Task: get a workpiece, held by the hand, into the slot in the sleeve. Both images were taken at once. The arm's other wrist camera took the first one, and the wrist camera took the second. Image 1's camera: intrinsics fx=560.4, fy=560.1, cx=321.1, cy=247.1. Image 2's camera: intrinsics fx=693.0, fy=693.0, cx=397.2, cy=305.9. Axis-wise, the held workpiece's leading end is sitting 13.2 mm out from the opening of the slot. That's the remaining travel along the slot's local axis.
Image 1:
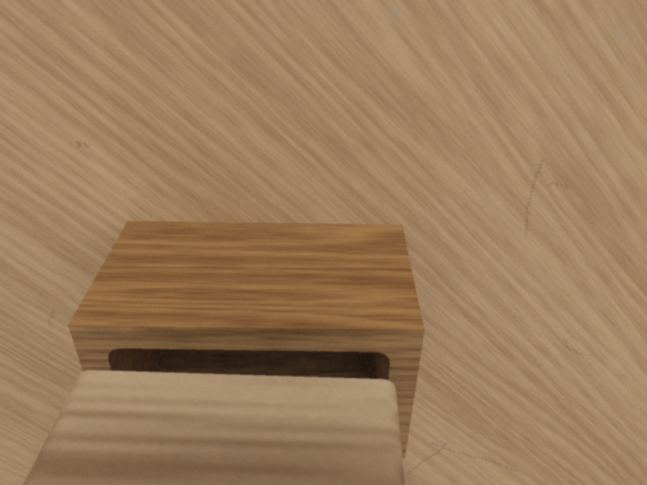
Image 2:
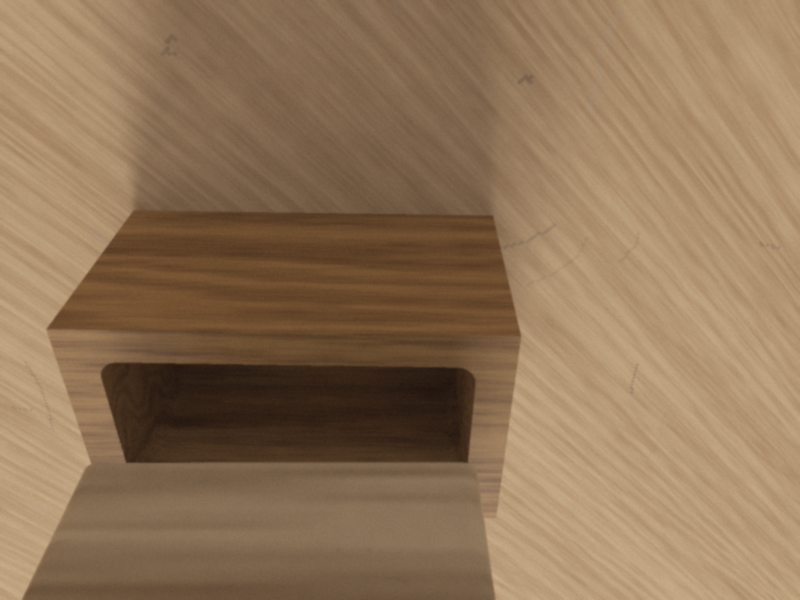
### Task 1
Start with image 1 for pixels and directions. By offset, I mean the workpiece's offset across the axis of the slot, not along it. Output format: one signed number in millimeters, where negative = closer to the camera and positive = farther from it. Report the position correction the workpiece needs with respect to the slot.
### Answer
7
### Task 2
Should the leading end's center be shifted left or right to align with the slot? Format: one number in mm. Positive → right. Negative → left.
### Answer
1
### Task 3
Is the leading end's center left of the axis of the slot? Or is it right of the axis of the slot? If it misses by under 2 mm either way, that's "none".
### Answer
none
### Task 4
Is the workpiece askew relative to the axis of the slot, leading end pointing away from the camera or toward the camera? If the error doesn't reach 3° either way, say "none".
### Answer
none
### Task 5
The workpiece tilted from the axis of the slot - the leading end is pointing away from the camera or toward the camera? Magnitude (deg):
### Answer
0°
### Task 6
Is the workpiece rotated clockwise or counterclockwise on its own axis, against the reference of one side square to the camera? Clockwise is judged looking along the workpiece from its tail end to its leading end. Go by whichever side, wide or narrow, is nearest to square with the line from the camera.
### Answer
counterclockwise
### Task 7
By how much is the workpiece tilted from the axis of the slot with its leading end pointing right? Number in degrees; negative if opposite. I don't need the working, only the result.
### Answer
1
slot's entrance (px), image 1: [252, 398]
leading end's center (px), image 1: [240, 424]
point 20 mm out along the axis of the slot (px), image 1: [240, 478]
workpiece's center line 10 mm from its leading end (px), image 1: [232, 469]
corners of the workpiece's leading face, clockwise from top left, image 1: [75, 369], [396, 379], [385, 473], [107, 463]
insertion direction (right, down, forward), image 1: [0.01, -0.56, 0.83]
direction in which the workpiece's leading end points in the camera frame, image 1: [0.03, -0.56, 0.83]
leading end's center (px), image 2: [287, 525]
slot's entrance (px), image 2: [293, 433]
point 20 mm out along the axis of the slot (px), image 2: [275, 530]
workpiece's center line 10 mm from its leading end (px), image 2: [279, 580]
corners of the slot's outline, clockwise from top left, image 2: [96, 362], [477, 367], [464, 494], [134, 489]
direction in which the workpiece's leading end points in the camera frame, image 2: [-0.01, -0.55, 0.83]
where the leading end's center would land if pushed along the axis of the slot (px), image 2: [298, 463]
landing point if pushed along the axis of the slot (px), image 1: [248, 374]
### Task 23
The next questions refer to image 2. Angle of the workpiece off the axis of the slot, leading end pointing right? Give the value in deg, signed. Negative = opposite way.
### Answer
-1
